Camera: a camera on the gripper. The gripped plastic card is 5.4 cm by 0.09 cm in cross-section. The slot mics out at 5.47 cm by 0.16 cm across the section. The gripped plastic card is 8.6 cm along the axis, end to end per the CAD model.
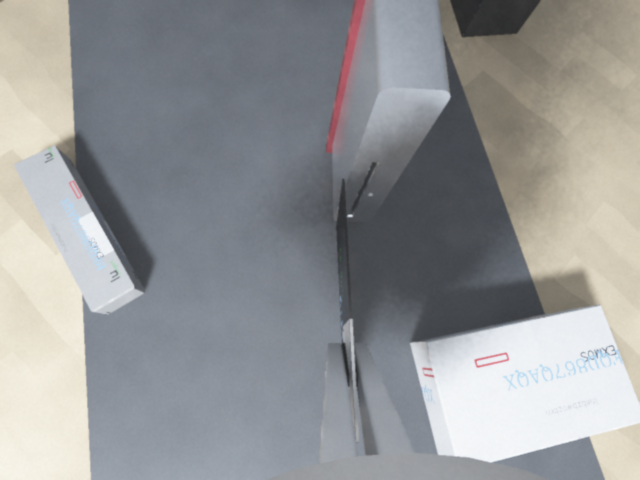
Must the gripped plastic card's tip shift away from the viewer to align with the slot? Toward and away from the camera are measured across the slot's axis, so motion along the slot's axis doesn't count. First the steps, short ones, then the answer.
Leading end at (339, 206), slot at (360, 193)
Gap along the axis ≈ 3.7 mm
Pushed straight in, it lands at (339, 197)
Its miss has a component of 3.3 px away from the viewer
Scale that way ≈ 0.92 px/mm
Offset = 3.3 / 0.92 = 3.6 mm
Final answer: No
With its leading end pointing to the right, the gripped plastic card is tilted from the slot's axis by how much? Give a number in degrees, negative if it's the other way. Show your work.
Leading end at (339, 206)
50 mm back along its center line: (345, 325)
If it were straight, that would be at (342, 325)
The difference has a component of 3.4 px to the right
At about 2.56 px/mm, that's 3.4 / 2.56 = 1.3 mm
Its tail end leans asin(1.3 / 50) = 1° that way, so its leading end points to the left
Final answer: -1
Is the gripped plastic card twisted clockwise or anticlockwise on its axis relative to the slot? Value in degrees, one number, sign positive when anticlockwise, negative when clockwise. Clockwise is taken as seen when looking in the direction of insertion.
5
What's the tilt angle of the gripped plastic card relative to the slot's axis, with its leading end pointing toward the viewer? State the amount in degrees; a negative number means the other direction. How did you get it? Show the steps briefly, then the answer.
If it were straight, the gripped plastic card would be seen about 69° from end-on
It's seen about 69° from end-on
Its tail end leans 69 - 69 = 0°
Final answer: 0
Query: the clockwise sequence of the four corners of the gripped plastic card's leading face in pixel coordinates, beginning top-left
(341, 180), (344, 180), (337, 225), (336, 225)
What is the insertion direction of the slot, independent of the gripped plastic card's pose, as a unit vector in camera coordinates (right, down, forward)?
[-0.01, -0.96, 0.28]
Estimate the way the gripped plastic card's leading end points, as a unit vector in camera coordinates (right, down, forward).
[-0.03, -0.96, 0.28]
